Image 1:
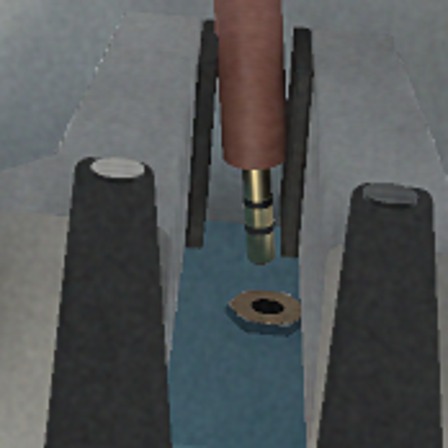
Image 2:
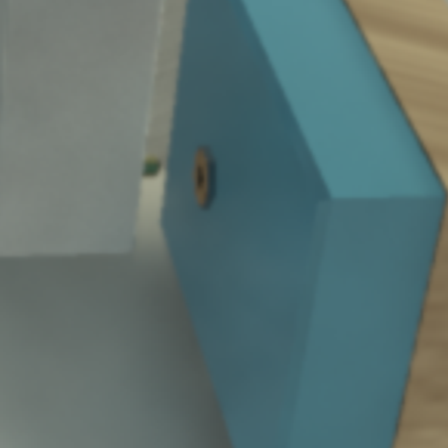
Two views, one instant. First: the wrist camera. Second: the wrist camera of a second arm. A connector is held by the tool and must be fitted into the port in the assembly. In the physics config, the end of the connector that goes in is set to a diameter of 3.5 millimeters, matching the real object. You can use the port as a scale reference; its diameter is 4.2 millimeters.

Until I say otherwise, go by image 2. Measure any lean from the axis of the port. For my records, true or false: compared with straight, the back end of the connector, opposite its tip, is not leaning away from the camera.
True

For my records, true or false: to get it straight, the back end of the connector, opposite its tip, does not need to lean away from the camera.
False

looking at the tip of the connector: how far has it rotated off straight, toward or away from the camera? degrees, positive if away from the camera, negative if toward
+9°

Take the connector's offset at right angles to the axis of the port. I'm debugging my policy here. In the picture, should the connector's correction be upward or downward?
Downward

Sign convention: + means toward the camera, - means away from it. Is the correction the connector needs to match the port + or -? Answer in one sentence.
The correction is -.

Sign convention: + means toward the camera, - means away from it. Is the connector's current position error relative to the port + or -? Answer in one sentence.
The error is +.
